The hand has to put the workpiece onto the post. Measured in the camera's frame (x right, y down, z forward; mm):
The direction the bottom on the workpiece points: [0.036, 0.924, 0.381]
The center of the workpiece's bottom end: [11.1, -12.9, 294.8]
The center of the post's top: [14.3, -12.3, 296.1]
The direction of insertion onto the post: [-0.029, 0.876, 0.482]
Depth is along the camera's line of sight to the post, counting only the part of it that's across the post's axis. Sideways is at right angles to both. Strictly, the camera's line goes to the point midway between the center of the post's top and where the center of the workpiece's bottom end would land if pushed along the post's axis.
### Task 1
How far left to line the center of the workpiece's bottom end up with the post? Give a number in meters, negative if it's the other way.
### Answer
-0.0032

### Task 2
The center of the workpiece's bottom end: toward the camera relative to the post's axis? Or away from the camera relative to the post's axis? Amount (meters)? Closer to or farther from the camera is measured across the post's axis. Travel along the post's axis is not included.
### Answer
toward, 0.0011 m

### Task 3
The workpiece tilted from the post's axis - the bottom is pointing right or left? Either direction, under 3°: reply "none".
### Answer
right

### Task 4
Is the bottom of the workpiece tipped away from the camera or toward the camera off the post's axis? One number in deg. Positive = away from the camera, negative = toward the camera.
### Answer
-6
